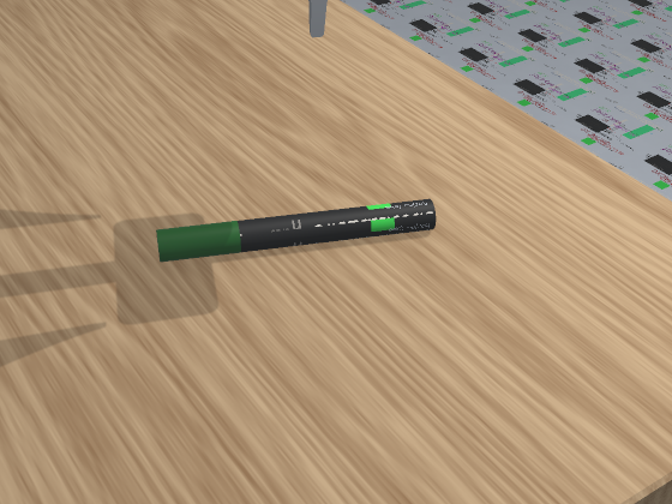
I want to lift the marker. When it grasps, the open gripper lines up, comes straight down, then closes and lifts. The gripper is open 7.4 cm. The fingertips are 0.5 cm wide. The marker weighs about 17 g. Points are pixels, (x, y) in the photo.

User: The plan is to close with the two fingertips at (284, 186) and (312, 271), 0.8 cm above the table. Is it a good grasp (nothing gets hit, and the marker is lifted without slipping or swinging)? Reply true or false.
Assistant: true
